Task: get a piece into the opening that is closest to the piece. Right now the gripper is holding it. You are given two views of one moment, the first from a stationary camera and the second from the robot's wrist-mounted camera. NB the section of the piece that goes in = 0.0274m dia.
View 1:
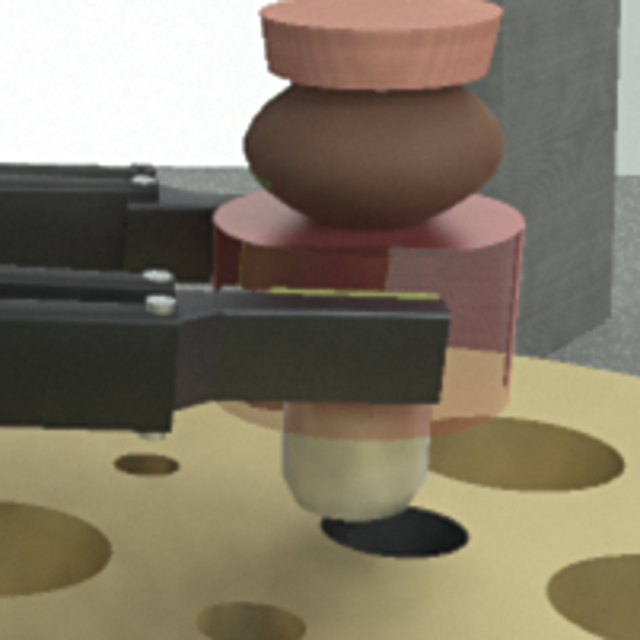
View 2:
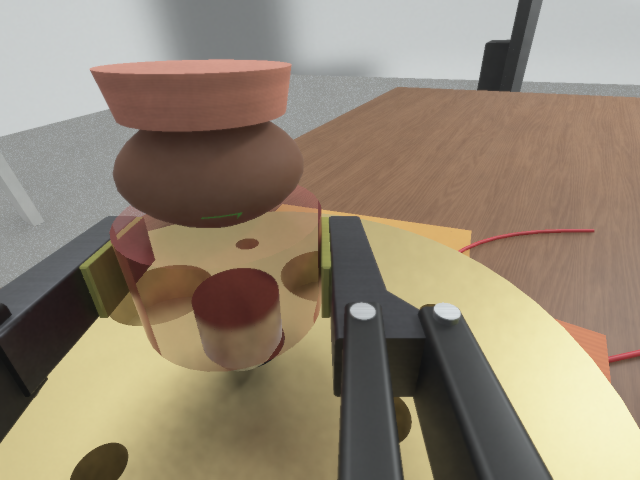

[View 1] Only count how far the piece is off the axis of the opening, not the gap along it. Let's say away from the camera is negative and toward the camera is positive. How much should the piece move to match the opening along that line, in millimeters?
-2.6 mm
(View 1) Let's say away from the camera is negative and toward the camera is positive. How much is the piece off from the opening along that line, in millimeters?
+2.6 mm
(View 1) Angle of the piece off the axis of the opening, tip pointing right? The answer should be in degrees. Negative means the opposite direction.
+3
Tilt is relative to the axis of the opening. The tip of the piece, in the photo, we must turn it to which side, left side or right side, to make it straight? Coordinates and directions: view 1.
left
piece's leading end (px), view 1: (352, 499)
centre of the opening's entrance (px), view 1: (394, 530)
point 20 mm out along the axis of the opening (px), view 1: (406, 431)
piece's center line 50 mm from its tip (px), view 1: (366, 239)
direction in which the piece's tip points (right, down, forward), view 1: [0.02, 0.89, 0.45]
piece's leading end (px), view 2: (245, 345)
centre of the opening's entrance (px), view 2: (248, 340)
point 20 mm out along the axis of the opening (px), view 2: (242, 299)
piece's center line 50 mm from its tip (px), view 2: (224, 223)
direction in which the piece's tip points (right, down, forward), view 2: [0.00, 0.85, 0.52]
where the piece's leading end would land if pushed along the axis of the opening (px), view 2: (246, 358)
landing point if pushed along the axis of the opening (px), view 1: (348, 530)
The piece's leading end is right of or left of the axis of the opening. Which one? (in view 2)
left
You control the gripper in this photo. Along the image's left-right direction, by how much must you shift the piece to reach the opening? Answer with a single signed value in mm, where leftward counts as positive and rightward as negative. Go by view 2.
-1.5 mm
